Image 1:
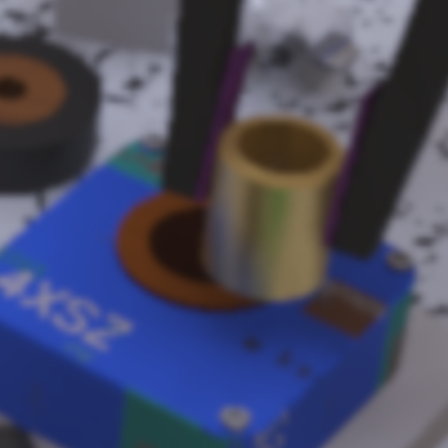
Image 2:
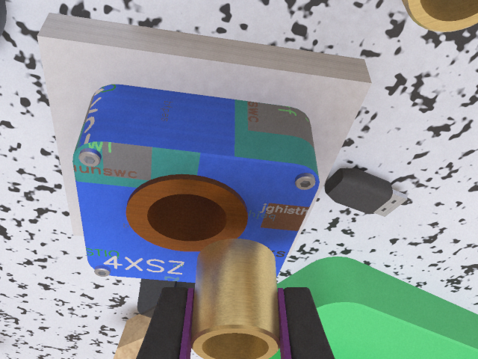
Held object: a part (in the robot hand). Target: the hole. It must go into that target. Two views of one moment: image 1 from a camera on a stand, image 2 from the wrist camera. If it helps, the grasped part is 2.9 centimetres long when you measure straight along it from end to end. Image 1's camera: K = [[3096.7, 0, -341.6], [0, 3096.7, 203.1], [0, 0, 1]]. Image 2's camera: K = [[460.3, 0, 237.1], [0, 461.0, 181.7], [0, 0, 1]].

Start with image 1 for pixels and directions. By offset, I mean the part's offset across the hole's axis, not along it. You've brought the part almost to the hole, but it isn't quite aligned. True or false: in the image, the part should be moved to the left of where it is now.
True
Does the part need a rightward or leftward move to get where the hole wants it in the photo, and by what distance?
Leftward, 11.9 mm
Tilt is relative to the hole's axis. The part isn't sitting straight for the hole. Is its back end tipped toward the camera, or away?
Away
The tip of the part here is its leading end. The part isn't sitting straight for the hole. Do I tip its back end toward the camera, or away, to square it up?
Toward
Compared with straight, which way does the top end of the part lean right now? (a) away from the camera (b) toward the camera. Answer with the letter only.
a
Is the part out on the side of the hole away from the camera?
No
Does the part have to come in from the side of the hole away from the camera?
No
